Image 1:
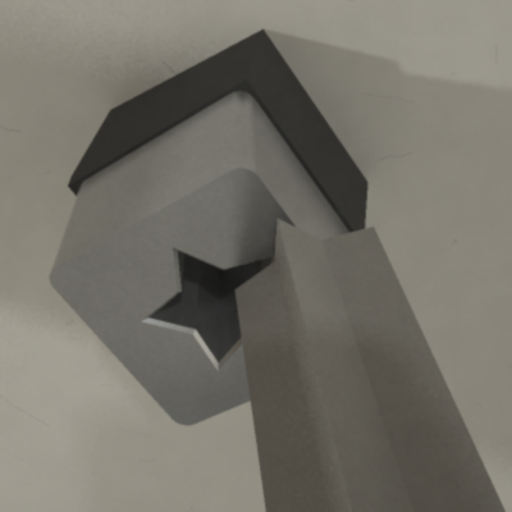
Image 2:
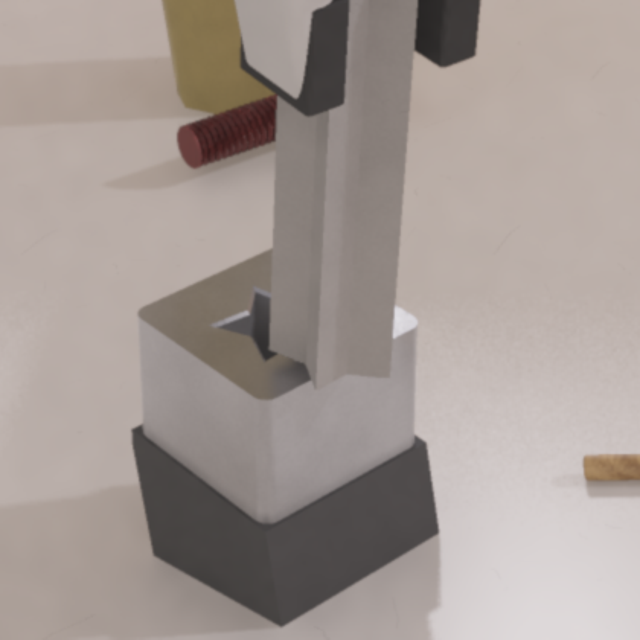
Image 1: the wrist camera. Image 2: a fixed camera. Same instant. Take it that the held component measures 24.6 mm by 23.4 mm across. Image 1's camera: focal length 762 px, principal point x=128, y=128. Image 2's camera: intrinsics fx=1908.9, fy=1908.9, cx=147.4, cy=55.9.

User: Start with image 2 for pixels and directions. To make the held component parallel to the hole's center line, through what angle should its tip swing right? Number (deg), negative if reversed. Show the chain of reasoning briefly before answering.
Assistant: Tip at x=334, y=356
50 mm back along its center line: x=345, y=144
If it were straight, that would be at x=335, y=133
The difference has a component of 10.0 px right
At about 5.4 px/mm, that's 10.0 / 5.4 = 1.9 mm
Its back end leans asin(1.9 / 50) = 2° that way, so its tip points left
Answer: 2
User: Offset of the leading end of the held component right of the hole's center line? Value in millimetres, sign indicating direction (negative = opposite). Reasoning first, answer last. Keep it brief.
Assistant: Tip at x=334, y=356, hole at x=280, y=321
Gap along the axis ≈ 0.9 mm
Pushed straight in, it lands at x=334, y=360
Its miss has a component of 53.6 px right
Scale that way ≈ 4.97 px/mm
Offset = 53.6 / 4.97 = 10.8 mm
Answer: 10.8
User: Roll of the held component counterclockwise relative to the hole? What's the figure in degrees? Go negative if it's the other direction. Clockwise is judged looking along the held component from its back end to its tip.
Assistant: -5
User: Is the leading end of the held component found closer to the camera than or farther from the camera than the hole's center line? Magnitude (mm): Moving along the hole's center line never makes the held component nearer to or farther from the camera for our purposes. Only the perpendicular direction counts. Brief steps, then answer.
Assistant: Image 2: tip at x=334, y=356, hole at x=280, y=321
Image 1: tip at x=312, y=272, hole at x=221, y=307
Let g be the gap along the axis, d the offset away from image 2's camera, and s the offset to the right in image 2
s ≈ 10.8 mm
In image 2 it looks -6.7 mm out along the axis: 0.83 g + 0.55 d - 0.01 s = -6.7
In image 1 it looks 14.7 mm across the axis (right is positive): -0.99 d + 0.13 s = 14.7
Solving: g = 1.0 mm, d = -13.4 mm
Answer: 13.4 mm closer
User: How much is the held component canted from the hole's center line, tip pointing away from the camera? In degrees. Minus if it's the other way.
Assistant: 4
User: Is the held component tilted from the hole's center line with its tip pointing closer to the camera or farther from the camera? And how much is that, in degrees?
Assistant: 4° farther
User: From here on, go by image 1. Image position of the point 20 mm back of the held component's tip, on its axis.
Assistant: x=337, y=356
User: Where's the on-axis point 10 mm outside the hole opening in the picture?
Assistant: x=220, y=347
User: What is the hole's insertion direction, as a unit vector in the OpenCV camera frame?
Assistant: [0.12, -0.45, 0.89]
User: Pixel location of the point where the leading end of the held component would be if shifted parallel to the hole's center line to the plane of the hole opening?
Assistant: x=311, y=268
